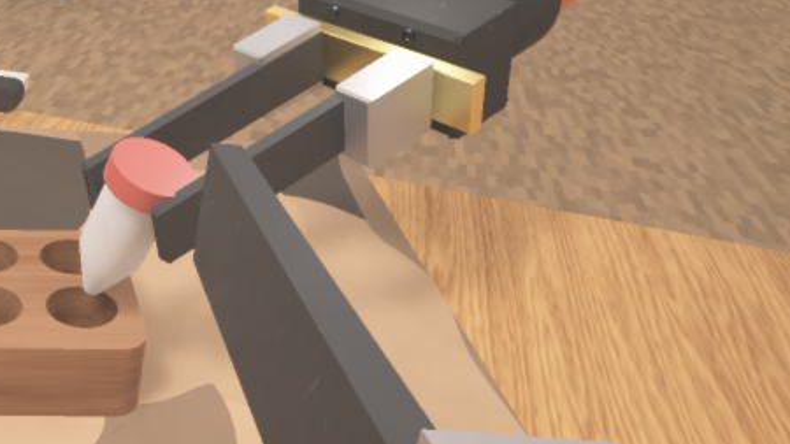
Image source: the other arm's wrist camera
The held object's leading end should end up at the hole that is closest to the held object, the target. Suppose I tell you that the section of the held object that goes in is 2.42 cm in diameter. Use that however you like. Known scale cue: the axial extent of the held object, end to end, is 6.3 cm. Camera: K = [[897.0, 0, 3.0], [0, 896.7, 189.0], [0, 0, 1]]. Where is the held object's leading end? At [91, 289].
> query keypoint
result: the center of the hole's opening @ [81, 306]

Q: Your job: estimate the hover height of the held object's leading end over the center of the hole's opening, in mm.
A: 4.5 mm

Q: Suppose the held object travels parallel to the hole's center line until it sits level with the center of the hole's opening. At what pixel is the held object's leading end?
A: [90, 299]

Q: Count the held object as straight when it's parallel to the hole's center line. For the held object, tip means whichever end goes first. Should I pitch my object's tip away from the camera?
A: No.

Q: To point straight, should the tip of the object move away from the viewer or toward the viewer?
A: toward

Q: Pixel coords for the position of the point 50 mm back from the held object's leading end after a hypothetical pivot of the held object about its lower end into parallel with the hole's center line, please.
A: [102, 169]

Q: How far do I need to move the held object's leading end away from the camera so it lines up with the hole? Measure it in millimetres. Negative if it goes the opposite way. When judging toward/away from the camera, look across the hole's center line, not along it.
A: -5.5

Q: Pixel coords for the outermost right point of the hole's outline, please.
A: [118, 310]

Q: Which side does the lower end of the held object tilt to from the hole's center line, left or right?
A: left

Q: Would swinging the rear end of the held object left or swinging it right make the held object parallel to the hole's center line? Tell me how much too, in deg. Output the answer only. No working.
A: left, 16 degrees

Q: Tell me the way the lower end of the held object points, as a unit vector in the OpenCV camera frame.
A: [-0.27, 0.72, 0.64]
